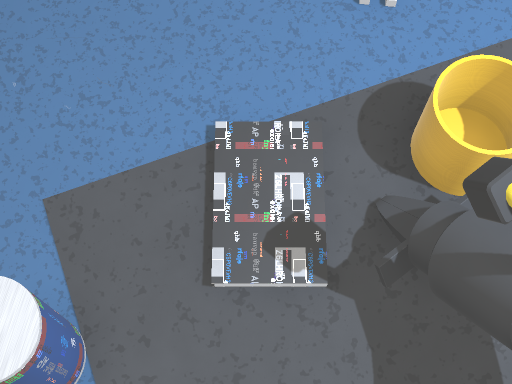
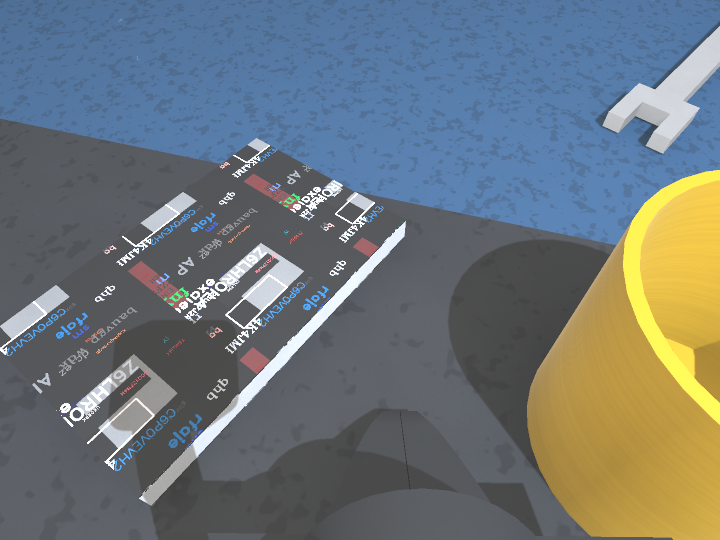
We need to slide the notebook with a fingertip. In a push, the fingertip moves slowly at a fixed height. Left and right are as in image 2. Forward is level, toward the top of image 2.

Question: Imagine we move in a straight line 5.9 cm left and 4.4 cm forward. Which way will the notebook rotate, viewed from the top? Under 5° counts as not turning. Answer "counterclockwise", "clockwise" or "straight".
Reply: straight
